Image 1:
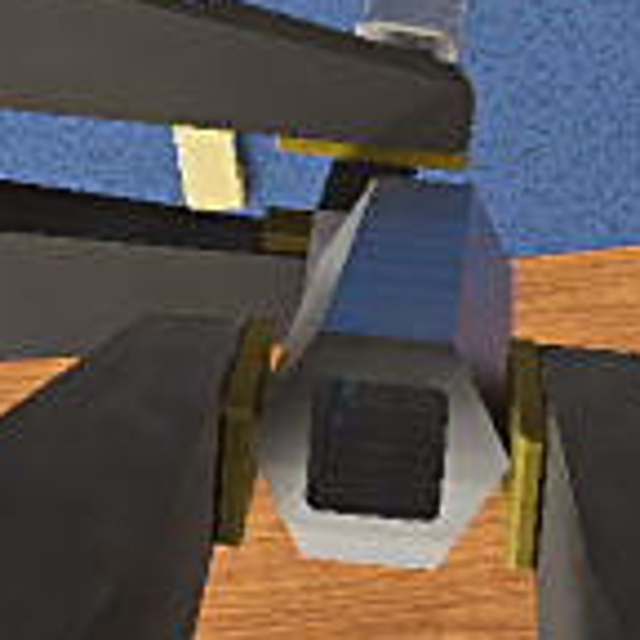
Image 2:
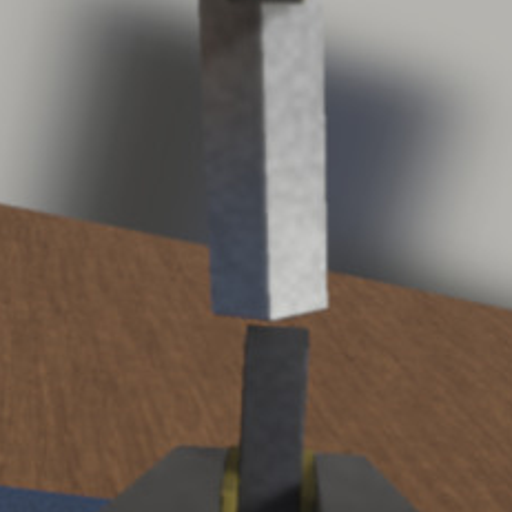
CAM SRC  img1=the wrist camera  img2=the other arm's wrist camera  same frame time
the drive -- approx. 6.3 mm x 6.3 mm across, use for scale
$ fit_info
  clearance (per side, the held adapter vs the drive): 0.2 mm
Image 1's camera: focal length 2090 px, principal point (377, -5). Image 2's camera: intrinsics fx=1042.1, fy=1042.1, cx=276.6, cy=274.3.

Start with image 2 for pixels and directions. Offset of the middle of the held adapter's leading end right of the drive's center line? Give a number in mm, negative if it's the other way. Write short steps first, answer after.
Leading end at (268, 302), drive at (277, 335)
Gap along the axis ≈ 2.0 mm
Pushed straight on, it lands at (267, 321)
Its miss has a component of 11.2 px left
Scale that way ≈ 9.87 px/mm
Offset = 11.2 / 9.87 = 1.1 mm
Answer: -1.1

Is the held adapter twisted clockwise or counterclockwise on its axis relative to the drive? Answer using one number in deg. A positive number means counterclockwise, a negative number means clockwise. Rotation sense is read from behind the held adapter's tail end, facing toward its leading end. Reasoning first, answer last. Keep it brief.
Across its leading end, its midline runs from (212, 305) to (323, 300)
Matched to the drive, that would run from (212, 303) to (323, 301)
So it's rolled about 4° counterclockwise
Answer: 4

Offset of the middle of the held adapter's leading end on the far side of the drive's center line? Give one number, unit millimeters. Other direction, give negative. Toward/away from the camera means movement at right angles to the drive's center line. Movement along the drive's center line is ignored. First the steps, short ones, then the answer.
Image 2: leading end at (268, 302), drive at (277, 335)
Image 1: leading end at (418, 261), drive at (353, 258)
Let g be the gap along the axis, d the offset away from image 2's camera, and s the offset to the right in image 2
s ≈ -1.1 mm
In image 2 it looks 3.3 mm out along the axis: 0.95 g + 0.31 d = 3.3
In image 1 it looks 4.4 mm across the axis (right is positive): 0.99 d + 0.12 s = 4.4
Solving: g = 2.0 mm, d = 4.6 mm
Answer: 4.6
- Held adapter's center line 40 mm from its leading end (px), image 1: (378, 441)
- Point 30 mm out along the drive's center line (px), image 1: (312, 419)
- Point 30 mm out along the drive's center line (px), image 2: (294, 25)
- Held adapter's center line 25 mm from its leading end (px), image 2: (261, 55)
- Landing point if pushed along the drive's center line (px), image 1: (419, 252)

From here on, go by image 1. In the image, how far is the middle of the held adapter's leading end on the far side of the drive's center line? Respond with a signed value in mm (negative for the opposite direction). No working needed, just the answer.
-1.4

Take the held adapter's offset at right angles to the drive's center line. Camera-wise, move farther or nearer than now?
Farther
